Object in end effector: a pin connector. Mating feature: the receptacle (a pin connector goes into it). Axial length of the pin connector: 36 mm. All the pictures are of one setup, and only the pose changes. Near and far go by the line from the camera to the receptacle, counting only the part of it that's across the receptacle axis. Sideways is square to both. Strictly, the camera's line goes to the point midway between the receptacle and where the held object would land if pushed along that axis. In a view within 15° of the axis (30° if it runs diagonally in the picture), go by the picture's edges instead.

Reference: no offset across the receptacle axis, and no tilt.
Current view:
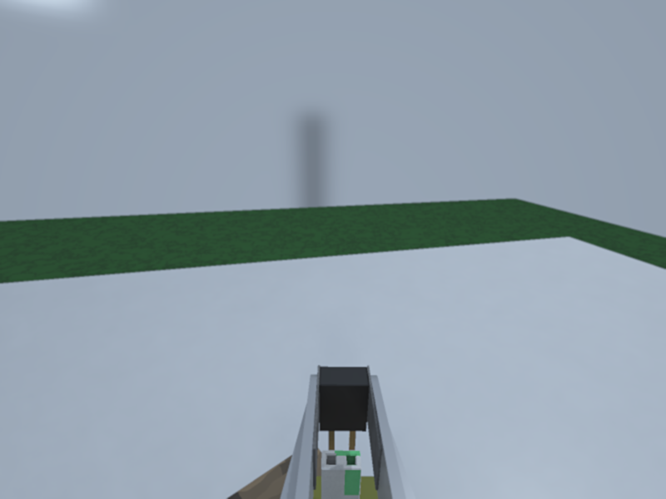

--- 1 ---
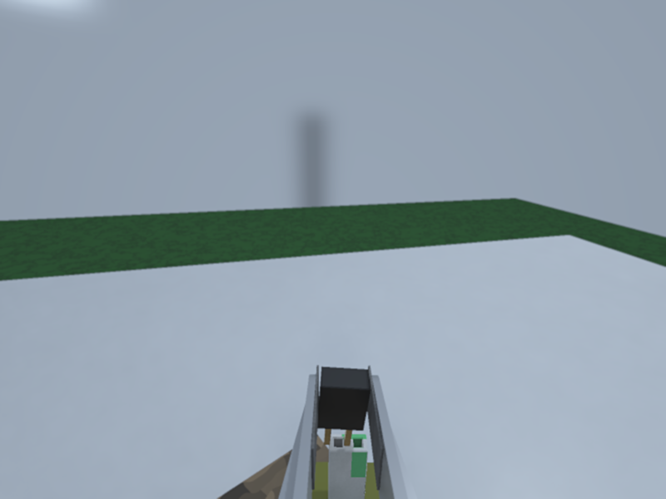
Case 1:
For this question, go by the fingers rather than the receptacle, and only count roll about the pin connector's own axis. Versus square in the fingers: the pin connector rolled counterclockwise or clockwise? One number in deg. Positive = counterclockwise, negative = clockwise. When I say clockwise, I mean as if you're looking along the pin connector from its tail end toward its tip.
-0.1
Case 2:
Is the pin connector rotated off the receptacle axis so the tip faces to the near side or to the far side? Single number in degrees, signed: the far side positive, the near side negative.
4.0
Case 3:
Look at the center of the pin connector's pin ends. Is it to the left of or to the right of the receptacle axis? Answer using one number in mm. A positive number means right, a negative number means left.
-5
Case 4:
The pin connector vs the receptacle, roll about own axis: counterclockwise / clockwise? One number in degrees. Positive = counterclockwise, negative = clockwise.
0.0
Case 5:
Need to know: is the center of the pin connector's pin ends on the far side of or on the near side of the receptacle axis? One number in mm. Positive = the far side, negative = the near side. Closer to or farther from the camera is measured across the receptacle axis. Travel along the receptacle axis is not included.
-3
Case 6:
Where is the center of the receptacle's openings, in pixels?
(348, 442)
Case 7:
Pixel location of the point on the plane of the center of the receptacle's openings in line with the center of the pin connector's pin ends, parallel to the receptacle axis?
(336, 448)

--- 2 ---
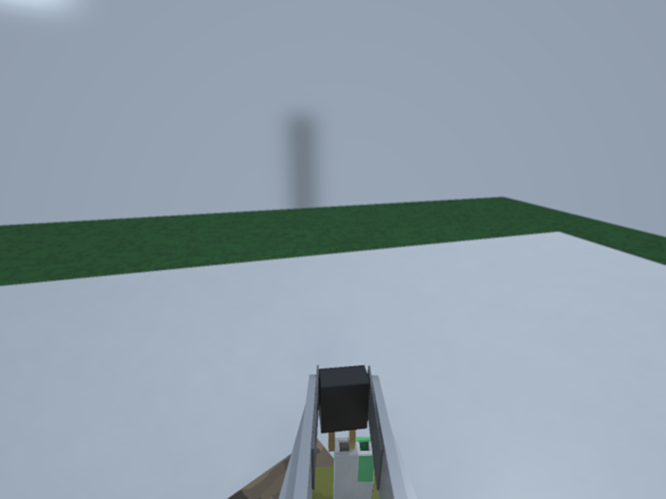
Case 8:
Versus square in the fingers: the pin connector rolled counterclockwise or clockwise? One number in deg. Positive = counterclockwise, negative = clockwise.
7.4
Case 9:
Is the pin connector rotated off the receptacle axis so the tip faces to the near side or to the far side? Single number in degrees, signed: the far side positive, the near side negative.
0.2
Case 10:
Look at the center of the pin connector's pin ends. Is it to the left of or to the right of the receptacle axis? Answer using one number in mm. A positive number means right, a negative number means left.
-5
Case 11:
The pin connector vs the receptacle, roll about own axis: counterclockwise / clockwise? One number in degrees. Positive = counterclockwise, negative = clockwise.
5.6
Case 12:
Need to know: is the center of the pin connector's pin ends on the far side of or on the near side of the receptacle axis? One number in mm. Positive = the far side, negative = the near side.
-1
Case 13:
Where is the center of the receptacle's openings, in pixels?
(354, 445)
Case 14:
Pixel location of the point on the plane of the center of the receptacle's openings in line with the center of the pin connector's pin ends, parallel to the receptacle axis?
(341, 447)

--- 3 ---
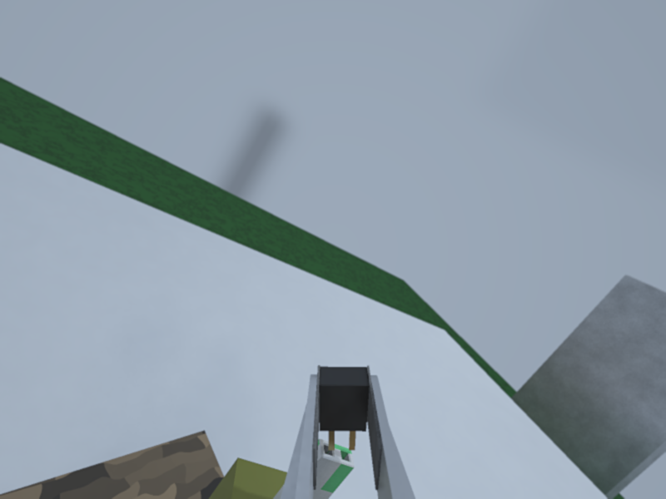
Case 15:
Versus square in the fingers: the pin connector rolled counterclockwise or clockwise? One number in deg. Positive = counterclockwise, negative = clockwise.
0.0
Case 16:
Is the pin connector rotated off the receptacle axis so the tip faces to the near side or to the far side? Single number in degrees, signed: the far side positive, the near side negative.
23.9
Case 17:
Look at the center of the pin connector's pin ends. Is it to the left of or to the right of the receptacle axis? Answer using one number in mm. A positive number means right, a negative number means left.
0
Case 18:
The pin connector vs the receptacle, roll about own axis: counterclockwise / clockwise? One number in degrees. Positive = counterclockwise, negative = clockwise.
-7.5
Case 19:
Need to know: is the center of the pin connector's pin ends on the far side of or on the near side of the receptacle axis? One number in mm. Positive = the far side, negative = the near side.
0
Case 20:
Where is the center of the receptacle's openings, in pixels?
(337, 452)
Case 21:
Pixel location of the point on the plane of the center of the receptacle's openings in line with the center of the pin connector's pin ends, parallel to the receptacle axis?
(337, 452)

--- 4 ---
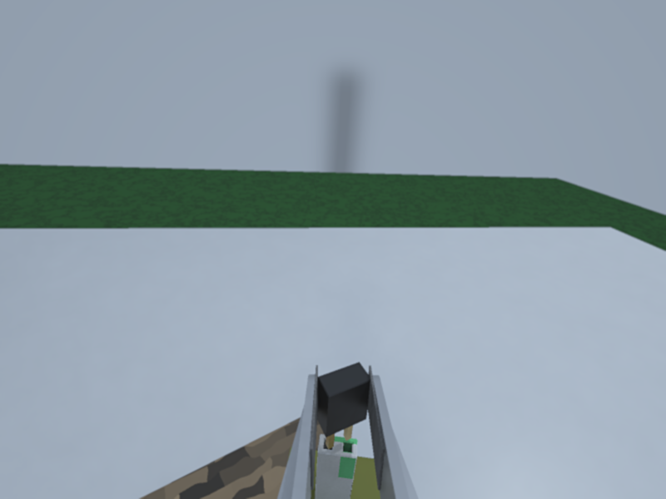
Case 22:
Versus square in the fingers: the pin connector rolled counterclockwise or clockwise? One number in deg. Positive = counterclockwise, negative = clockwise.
26.3
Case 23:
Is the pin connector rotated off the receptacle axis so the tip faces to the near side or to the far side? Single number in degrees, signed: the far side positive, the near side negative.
-0.7
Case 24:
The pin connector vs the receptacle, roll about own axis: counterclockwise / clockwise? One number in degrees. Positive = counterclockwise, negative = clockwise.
31.9
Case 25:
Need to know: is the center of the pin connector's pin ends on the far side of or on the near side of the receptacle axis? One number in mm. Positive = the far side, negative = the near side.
-1
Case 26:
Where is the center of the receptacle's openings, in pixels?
(338, 445)
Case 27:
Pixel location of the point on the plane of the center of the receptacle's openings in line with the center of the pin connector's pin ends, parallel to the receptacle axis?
(337, 446)

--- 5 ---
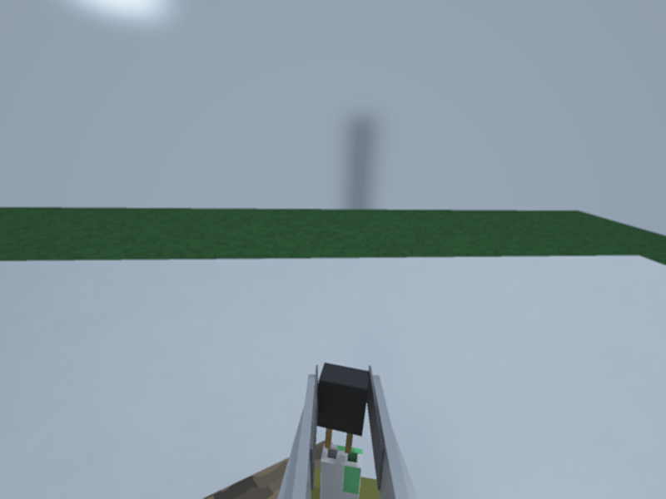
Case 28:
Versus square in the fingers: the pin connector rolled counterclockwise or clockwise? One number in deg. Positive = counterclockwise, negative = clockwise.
-11.5
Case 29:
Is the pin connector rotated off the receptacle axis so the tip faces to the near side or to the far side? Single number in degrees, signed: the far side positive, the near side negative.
-0.7
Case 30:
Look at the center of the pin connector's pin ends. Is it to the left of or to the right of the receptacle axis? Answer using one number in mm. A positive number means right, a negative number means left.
-2
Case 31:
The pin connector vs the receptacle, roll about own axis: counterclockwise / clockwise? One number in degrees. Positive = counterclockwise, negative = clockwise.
-3.0
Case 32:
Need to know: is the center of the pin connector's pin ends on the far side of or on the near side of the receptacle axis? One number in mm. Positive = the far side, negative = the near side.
0
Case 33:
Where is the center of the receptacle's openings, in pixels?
(342, 454)
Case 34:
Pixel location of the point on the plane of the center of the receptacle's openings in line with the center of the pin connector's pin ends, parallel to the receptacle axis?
(337, 453)

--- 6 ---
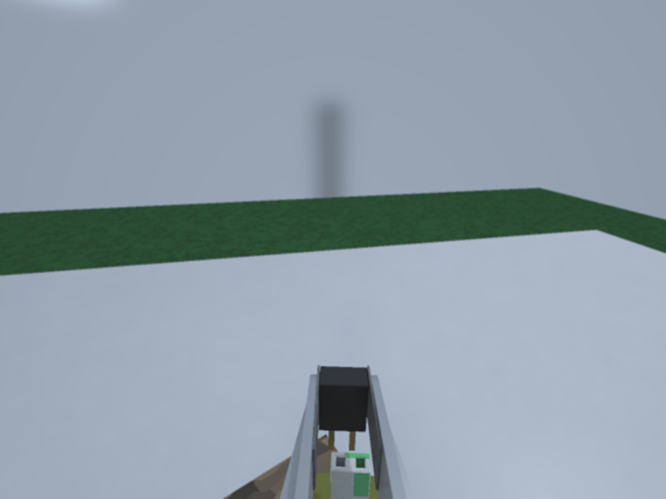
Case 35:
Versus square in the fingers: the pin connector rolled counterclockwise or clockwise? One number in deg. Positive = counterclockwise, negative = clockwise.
-1.8
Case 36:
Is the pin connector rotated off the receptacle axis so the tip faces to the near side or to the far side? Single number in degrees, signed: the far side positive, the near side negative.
-1.9
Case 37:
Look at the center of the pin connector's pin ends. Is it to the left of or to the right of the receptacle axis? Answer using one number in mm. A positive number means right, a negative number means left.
-4
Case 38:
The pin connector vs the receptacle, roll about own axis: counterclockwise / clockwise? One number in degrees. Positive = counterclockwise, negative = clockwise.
1.2
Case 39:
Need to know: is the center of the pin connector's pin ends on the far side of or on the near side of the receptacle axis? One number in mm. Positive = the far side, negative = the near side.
0
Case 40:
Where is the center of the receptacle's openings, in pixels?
(350, 461)
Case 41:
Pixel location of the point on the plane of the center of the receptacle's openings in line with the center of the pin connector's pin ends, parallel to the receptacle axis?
(341, 462)

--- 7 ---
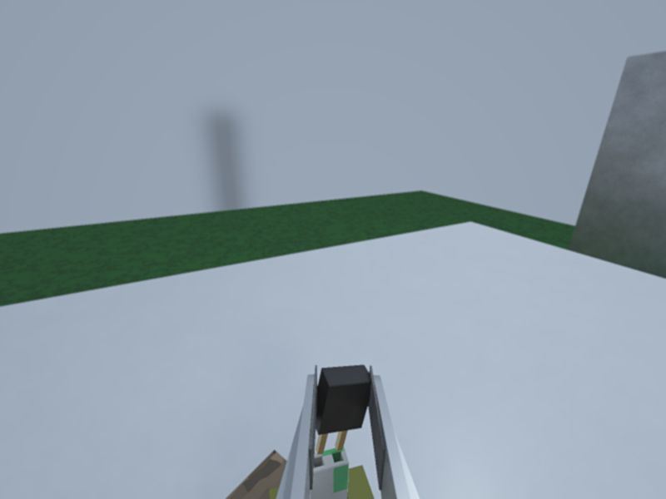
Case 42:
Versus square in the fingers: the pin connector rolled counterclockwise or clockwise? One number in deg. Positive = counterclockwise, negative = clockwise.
19.0
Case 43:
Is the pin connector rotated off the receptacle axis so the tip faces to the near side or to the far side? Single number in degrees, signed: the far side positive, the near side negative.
-2.9
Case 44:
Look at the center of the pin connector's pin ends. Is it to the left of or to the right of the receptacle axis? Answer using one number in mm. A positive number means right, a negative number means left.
0
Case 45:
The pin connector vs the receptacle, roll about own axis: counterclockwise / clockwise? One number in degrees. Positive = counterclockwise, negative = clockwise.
3.8
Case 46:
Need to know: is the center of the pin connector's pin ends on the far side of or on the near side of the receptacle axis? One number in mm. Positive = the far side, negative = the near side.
-2
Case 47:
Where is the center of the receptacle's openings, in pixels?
(327, 458)
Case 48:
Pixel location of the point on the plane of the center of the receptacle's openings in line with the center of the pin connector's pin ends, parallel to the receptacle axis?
(328, 463)
